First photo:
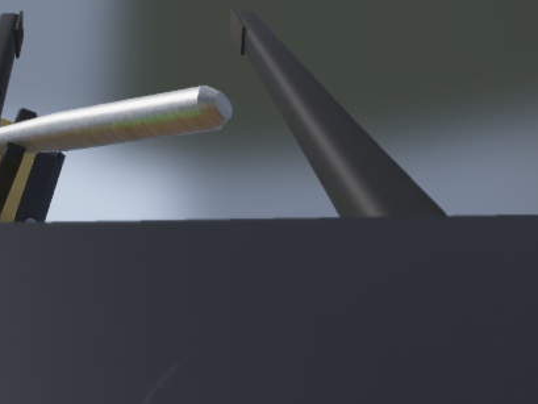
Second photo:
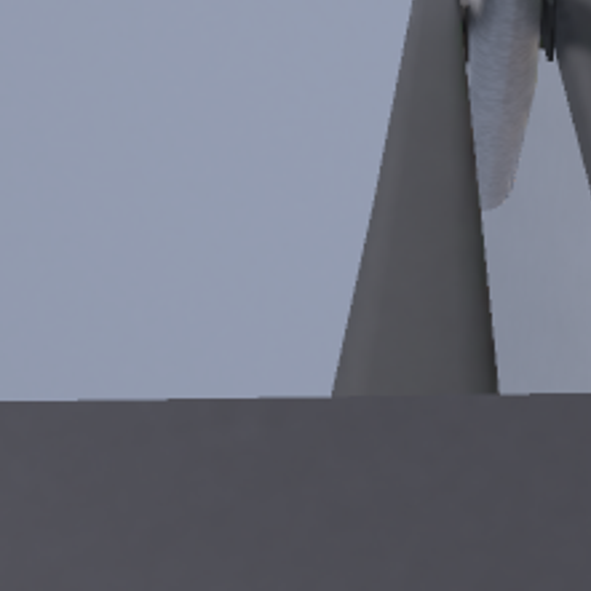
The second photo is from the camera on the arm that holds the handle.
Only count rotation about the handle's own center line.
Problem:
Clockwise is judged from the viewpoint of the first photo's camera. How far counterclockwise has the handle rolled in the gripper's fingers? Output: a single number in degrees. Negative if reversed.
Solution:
-5
